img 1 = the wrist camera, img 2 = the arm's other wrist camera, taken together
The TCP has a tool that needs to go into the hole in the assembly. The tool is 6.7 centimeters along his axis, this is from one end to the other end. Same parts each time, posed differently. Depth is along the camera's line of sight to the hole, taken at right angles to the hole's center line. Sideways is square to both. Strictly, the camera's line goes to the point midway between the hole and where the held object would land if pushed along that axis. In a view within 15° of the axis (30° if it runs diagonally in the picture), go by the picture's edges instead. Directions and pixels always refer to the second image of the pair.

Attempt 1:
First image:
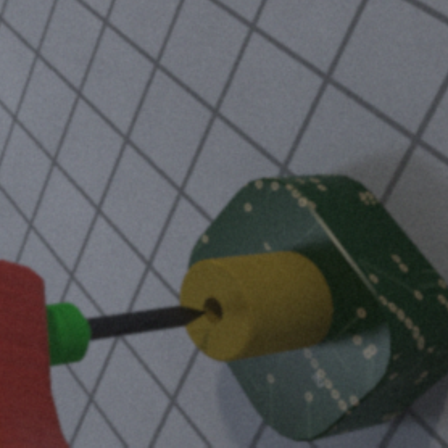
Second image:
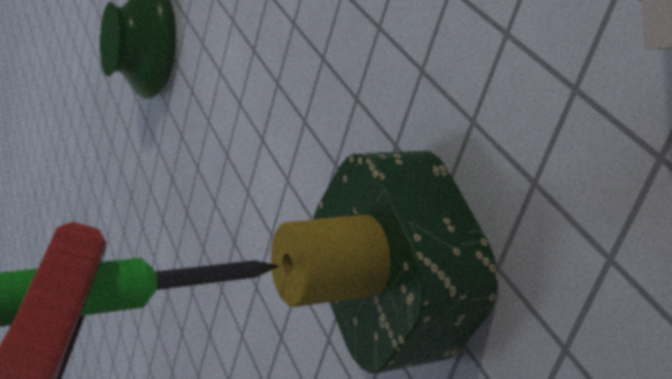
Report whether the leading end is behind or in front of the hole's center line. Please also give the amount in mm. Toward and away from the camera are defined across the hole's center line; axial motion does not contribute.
in front, 0.1 mm

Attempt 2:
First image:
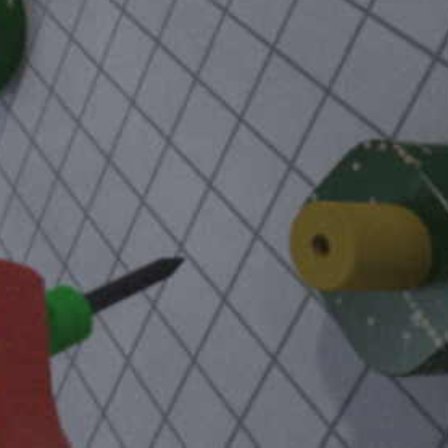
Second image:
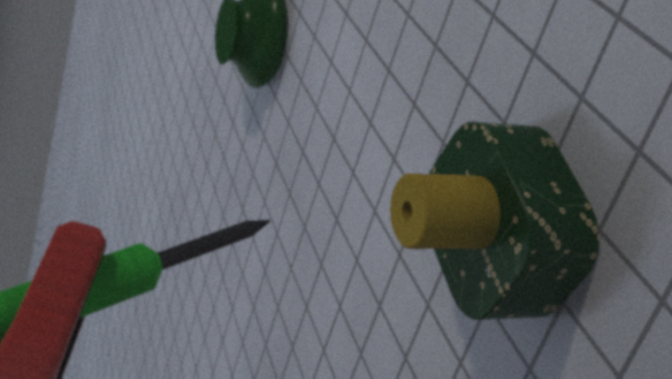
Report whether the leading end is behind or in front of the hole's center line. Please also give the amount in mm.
in front, 2.1 mm

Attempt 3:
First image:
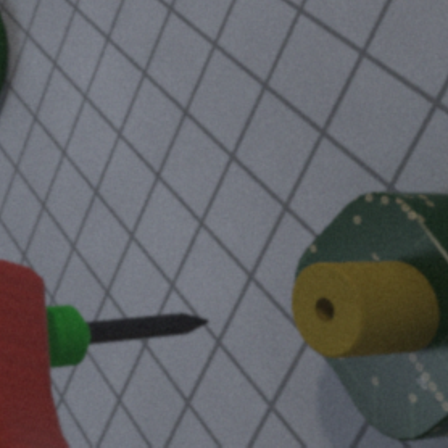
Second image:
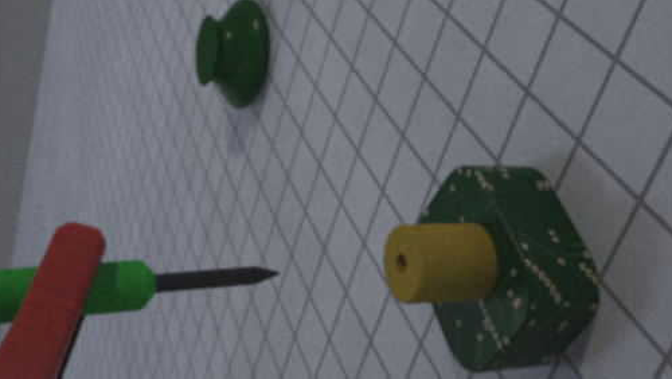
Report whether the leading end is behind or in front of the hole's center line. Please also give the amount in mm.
in front, 2.7 mm

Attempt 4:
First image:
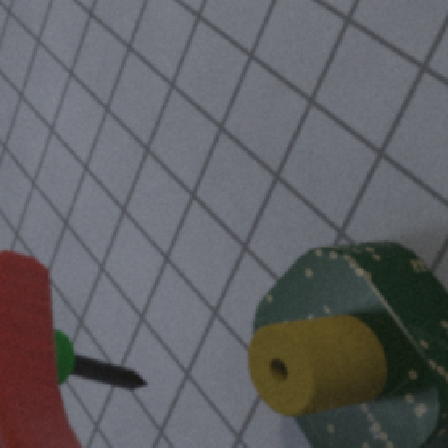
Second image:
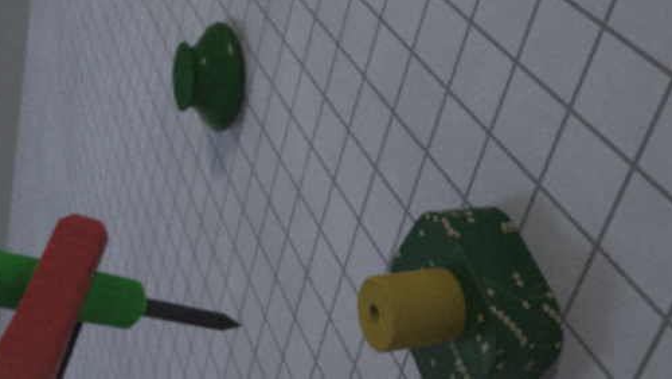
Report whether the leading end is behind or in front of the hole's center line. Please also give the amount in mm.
in front, 2.3 mm
